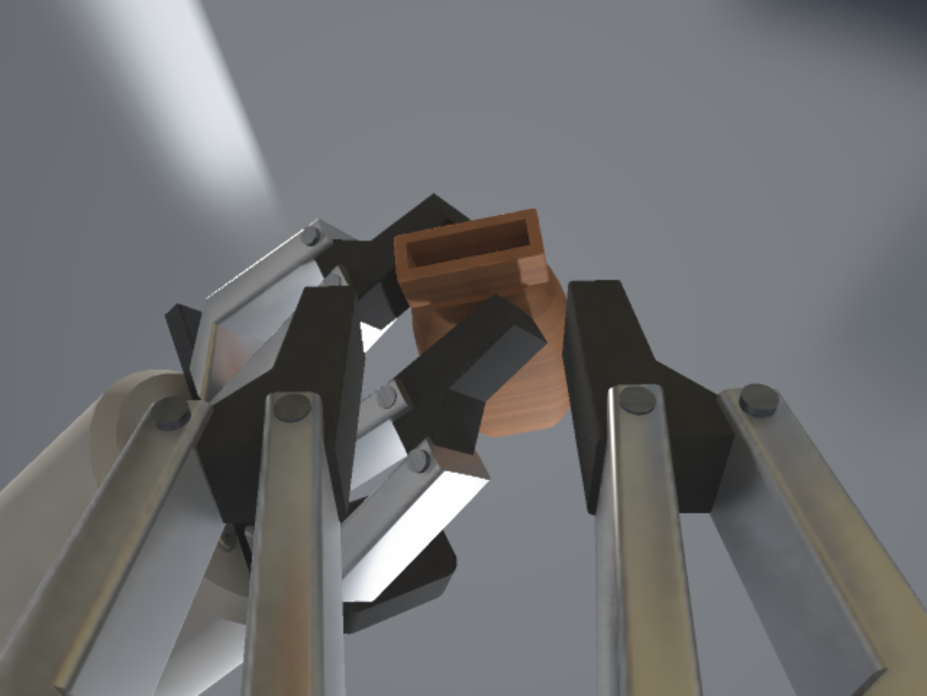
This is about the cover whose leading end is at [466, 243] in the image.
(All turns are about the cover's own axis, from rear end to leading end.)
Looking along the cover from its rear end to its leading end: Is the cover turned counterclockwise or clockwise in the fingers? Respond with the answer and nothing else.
counterclockwise

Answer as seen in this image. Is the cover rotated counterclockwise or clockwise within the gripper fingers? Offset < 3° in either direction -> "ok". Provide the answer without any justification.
clockwise

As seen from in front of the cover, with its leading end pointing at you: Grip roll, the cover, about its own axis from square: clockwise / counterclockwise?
clockwise

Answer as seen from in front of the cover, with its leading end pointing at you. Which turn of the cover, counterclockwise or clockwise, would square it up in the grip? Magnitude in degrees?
counterclockwise, 19°
